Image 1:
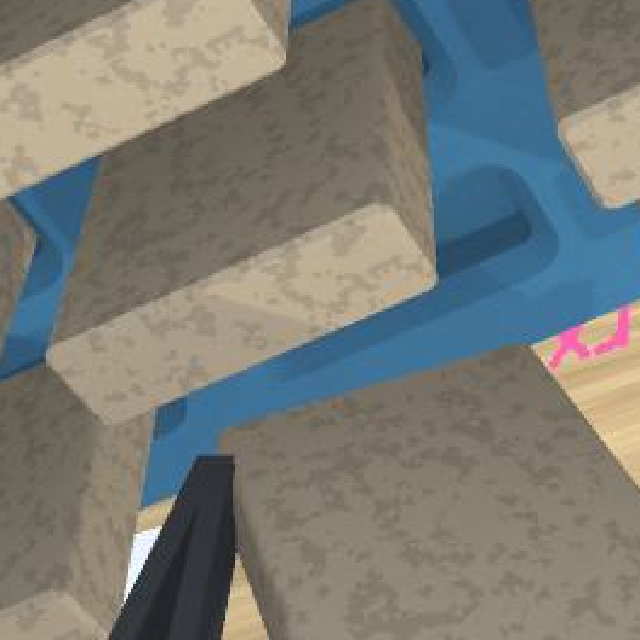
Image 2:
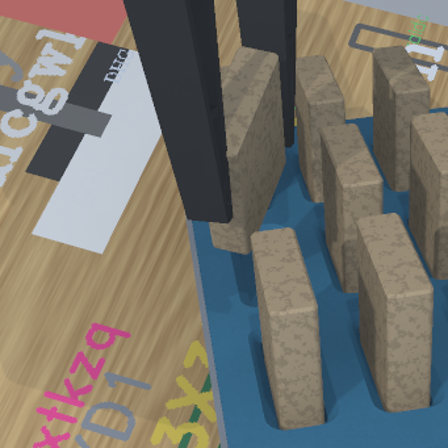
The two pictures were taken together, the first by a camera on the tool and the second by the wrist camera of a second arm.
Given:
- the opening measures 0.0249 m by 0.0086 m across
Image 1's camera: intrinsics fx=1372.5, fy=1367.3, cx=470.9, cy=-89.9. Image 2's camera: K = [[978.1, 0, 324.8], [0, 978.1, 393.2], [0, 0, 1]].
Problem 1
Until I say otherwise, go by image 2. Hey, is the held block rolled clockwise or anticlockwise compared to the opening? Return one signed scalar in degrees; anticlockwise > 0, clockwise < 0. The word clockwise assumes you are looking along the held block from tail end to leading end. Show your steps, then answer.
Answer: Across its leading end, its midline runs from (233, 199) to (266, 207)
Matched to the opening, that would run from (233, 206) to (267, 200)
So it's rolled about 27° clockwise
So: -27
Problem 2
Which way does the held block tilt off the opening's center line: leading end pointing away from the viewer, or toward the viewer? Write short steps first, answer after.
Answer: If it were straight, the held block would be seen about 60° from end-on
It's seen about 39° from end-on
Its tail end leans 60 - 39 = 21° toward the viewer, so its leading end points away from the viewer
So: away
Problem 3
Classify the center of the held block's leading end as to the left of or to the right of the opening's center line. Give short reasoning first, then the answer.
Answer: Leading end at (250, 203), opening at (264, 263)
Gap along the axis ≈ 13.4 mm
Pushed straight in, it lands at (256, 261)
Its miss has a component of 7.4 px to the left
Scale that way ≈ 5.0 px/mm
Offset = 7.4 / 5.0 = 1.5 mm
So: left
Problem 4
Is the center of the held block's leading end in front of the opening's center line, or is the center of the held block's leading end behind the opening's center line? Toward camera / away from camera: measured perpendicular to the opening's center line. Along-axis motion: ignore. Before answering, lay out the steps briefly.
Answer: Image 2: leading end at (250, 203), opening at (264, 263)
Image 1: leading end at (379, 422), opening at (379, 277)
Let g be the gap along the axis, d the offset away from image 2's camera, and s the offset to the right in image 2
s ≈ -1.5 mm
In image 2 it looks 11.5 mm out along the axis: 0.83 g + 0.56 d = 11.5
In image 1 it looks -0.1 mm across the axis (right is positive): -0.92 d - 0.39 s = -0.1
Solving: g = 13.4 mm, d = 0.7 mm
So: behind
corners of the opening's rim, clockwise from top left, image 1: (216, 301), (494, 177), (541, 252), (270, 369)
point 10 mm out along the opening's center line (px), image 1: (380, 370)
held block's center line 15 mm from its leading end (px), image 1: (462, 570)
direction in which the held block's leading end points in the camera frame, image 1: [-0.40, -0.29, 0.87]
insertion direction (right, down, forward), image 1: [-0.07, -0.45, 0.89]
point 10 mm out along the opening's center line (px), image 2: (259, 219)
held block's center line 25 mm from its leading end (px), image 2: (238, 109)
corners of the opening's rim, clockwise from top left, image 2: (235, 233), (276, 227), (295, 295), (250, 302)
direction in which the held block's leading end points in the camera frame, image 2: [0.01, 0.46, 0.89]
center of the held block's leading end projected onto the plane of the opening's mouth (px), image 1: (378, 292)
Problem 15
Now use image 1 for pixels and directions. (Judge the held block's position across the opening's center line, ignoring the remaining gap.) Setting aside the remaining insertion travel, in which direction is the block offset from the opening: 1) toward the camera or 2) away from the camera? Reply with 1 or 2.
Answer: 2
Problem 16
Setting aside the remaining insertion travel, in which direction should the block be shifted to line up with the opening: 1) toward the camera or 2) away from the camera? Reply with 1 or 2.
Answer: 1
